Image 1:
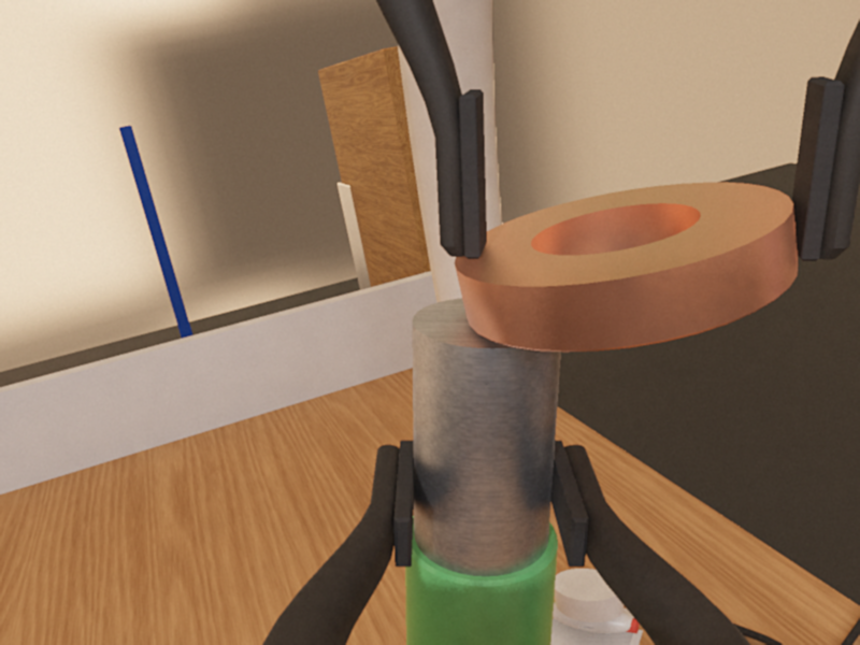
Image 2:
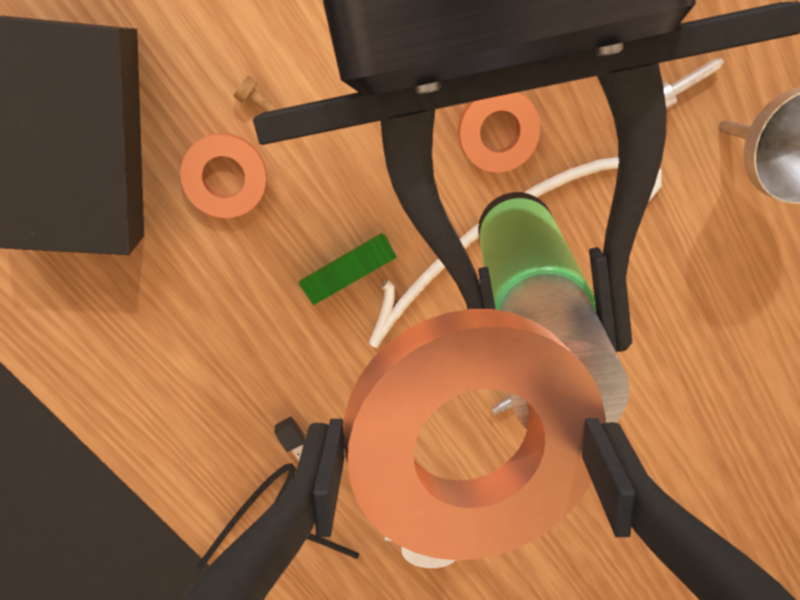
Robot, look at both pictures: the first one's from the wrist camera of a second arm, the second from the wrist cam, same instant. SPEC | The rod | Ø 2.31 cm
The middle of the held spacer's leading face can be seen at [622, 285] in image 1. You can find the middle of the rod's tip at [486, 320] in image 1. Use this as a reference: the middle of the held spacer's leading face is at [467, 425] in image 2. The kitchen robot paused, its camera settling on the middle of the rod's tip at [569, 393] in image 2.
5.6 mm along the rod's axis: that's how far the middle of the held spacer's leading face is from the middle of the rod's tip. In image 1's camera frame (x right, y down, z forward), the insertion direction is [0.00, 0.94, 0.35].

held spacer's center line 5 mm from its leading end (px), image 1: [617, 254]
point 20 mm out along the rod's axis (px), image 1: [490, 191]
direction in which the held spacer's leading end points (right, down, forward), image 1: [0.23, 0.92, 0.32]
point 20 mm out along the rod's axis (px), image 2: [588, 451]
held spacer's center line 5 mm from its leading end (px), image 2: [474, 438]
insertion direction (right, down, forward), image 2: [0.06, -0.36, 0.93]
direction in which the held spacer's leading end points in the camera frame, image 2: [-0.16, -0.33, 0.93]
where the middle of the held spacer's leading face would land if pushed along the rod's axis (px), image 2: [466, 410]
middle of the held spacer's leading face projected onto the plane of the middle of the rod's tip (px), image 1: [619, 319]

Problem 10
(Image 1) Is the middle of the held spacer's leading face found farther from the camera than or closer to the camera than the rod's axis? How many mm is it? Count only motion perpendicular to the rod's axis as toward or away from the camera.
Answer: farther, 3.8 mm

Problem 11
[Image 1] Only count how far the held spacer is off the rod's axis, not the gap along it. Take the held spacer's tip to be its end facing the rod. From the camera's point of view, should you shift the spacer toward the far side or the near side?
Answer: The near side

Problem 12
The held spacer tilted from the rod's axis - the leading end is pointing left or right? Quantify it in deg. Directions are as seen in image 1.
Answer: right, 13°

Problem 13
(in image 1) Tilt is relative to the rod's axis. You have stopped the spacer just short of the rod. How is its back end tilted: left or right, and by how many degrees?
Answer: Left, 13°

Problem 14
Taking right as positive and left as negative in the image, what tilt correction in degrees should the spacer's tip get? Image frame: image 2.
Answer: 13°

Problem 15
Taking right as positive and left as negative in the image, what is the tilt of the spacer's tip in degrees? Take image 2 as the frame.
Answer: -13°
